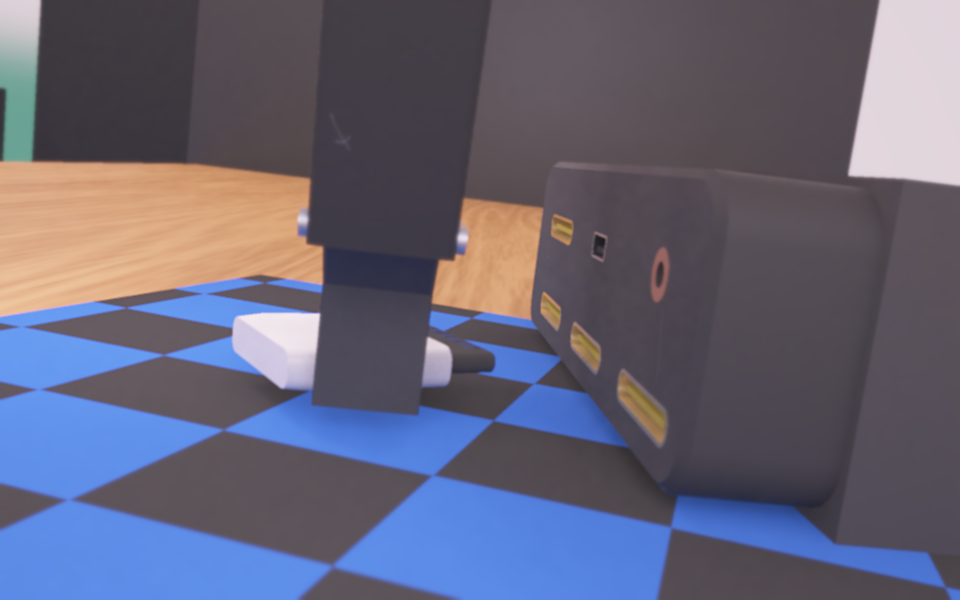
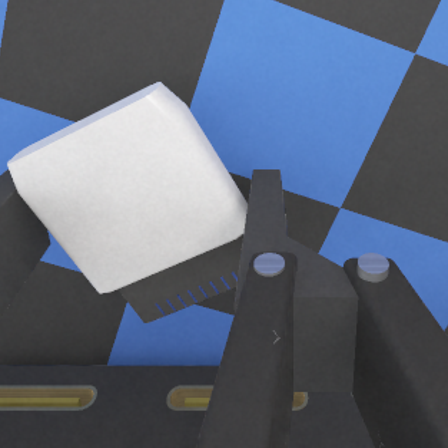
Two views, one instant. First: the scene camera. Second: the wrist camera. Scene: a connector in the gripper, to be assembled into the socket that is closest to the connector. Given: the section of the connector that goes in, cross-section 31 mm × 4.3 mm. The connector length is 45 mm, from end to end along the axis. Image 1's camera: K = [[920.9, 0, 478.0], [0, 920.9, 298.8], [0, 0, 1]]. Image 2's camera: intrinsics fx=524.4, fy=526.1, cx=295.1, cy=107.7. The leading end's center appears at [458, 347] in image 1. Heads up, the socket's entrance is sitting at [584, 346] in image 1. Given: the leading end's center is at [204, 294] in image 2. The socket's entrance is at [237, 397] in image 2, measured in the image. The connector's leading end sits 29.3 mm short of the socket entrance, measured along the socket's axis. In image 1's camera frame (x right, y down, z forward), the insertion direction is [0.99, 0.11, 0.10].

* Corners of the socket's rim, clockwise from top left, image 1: [573, 323], [600, 350], [597, 372], [570, 343]
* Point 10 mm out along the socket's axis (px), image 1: [541, 342]
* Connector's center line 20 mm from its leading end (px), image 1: [376, 348]
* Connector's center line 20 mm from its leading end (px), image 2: [155, 224]
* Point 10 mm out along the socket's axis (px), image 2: [235, 366]
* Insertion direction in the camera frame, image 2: [0.00, 0.92, 0.39]
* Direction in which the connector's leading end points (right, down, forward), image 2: [0.45, 0.83, 0.34]
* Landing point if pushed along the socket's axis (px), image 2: [213, 390]
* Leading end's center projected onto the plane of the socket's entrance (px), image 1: [588, 360]

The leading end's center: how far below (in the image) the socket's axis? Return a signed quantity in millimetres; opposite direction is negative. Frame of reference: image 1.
3

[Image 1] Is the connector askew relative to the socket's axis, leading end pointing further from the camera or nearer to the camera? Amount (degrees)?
26.0° further

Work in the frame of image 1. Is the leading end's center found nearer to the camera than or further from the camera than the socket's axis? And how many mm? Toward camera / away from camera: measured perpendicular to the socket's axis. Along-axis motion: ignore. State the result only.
6 mm nearer
